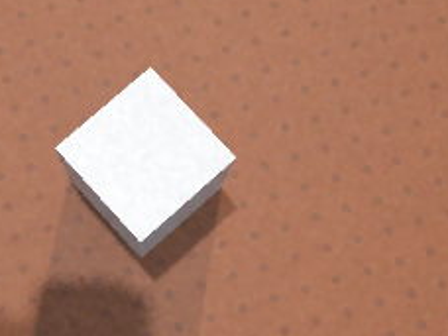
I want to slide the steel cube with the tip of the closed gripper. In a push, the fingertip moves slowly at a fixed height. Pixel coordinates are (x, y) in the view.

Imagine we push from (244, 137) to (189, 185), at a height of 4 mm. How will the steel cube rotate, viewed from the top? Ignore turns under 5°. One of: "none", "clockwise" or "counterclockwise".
clockwise
